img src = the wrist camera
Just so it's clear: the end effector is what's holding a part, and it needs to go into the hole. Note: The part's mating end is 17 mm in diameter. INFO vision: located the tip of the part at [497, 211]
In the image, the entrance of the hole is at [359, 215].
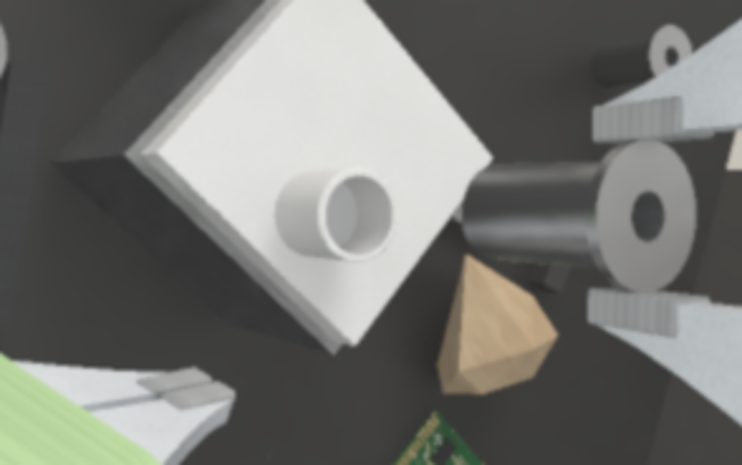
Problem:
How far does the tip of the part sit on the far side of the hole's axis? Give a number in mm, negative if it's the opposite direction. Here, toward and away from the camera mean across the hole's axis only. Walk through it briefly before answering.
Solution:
Leading end at [497, 211], hole at [359, 215]
Gap along the axis ≈ 43.7 mm
Pushed straight in, it lands at [368, 208]
Its miss has a component of 8.0 px to the far side
Scale that way ≈ 3.93 px/mm
Offset = 8.0 / 3.93 = 2.0 mm
Final answer: +2.0
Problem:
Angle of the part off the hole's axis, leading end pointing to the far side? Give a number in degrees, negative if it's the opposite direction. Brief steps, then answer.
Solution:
Leading end at [497, 211]
30 mm back along its center line: [632, 215]
If it were straight, that would be at [625, 215]
The difference has a component of 7.9 px to the far side
At about 4.64 px/mm, that's 7.9 / 4.64 = 1.7 mm
Its tail end leans asin(1.7 / 30) = 3° that way, so its leading end points to the near side
Final answer: -3
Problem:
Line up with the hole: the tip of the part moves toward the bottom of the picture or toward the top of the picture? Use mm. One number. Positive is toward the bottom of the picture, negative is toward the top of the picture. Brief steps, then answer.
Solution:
Leading end at [497, 211], hole at [359, 215]
Gap along the axis ≈ 43.7 mm
Pushed straight in, it lands at [368, 208]
Its miss has a component of 7.1 px toward the top of the picture
Scale that way ≈ 4.62 px/mm
Offset = 7.1 / 4.62 = 1.5 mm
Final answer: +1.5
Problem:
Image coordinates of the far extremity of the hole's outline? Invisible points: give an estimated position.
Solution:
[392, 216]
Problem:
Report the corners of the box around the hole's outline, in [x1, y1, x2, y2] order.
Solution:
[325, 175, 392, 255]
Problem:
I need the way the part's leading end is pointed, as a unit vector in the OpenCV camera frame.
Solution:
[-0.57, -0.03, 0.82]
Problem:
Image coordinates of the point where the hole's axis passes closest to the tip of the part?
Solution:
[488, 220]
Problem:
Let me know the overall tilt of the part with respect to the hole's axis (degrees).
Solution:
3°
